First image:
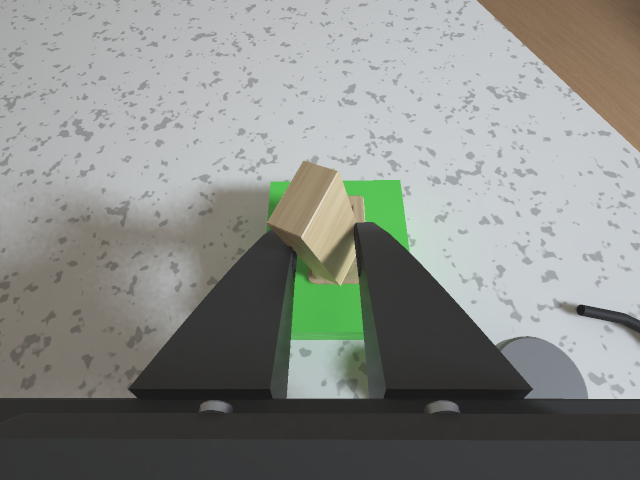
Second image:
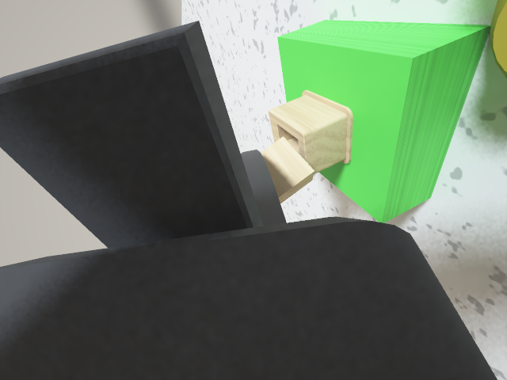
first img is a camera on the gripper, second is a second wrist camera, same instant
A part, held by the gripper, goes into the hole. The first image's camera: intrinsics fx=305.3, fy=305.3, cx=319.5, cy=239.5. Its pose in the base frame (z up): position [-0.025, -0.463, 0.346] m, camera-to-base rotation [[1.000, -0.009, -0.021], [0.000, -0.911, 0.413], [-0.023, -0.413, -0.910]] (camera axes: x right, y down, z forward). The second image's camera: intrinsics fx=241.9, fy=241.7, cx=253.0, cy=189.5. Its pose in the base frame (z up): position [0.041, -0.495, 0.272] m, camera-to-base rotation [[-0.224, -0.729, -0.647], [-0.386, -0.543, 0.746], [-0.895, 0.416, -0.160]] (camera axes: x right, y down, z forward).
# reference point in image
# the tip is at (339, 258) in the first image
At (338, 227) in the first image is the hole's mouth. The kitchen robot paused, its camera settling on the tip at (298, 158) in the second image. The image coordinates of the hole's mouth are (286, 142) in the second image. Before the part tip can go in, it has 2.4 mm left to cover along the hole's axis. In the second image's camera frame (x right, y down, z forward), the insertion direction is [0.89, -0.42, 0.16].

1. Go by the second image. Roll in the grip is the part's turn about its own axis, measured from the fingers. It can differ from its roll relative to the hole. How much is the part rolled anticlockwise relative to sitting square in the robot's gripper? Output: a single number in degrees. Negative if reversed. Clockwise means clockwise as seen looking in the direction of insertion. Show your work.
Across its tip, its midline runs from (284, 142) to (313, 175)
Square in the fingers, that would run from (286, 148) to (312, 169)
So it's rolled about 28° clockwise
Answer: -28
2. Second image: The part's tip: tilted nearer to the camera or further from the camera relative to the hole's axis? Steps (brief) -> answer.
If it were straight, the part would be seen about 68° from end-on
It's seen about 75° from end-on
Its back end leans 75 - 68 = 7° further from the camera, so its tip points nearer to the camera
Answer: nearer
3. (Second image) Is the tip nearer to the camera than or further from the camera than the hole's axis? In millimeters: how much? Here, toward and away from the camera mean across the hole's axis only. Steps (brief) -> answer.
The second image: tip at (298, 158), hole at (286, 142)
The first image: tip at (339, 258), hole at (338, 227)
Let g be the gap along the axis, d the offset away from the second image's camera, and s the offset downward in the second image
s ≈ 8.4 mm
In the second image it looks -2.1 mm out along the axis: 0.93 g + 0.35 d - 0.01 s = -2.1
In the first image it looks 1.5 mm across the axis (right is positive): -0.66 d - 0.75 s = 1.5
Solving: g = 2.3 mm, d = -11.8 mm
Answer: 11.8 mm nearer
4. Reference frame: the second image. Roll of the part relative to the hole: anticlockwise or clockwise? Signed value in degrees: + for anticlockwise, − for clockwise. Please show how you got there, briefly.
Across its tip, its midline runs from (284, 142) to (313, 175)
Matched to the hole, that would run from (286, 148) to (312, 169)
So it's rolled about 29° clockwise
Answer: -29
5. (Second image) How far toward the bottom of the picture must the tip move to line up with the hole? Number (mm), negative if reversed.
-8.4
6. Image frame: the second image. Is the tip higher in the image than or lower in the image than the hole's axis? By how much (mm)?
8.4 mm lower
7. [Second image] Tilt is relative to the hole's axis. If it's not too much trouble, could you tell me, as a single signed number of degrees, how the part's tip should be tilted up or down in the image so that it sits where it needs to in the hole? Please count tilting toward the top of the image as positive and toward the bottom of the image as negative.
-12°
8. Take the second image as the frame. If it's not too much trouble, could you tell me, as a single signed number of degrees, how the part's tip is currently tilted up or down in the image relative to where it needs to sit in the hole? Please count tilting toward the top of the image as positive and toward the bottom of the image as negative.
+12°
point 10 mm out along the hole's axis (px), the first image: (339, 216)
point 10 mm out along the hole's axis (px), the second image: (268, 151)
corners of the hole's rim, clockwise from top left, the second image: (275, 124), (296, 140), (299, 162), (278, 144)
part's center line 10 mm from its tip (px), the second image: (279, 172)
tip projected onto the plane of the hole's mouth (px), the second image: (303, 156)
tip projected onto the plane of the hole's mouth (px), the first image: (339, 260)
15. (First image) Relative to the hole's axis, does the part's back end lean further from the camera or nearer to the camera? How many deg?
4° nearer
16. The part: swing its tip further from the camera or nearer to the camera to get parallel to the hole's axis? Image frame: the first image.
nearer
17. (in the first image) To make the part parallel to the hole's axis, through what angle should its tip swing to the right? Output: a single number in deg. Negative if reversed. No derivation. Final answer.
-13
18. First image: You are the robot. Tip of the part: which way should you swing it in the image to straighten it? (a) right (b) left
b
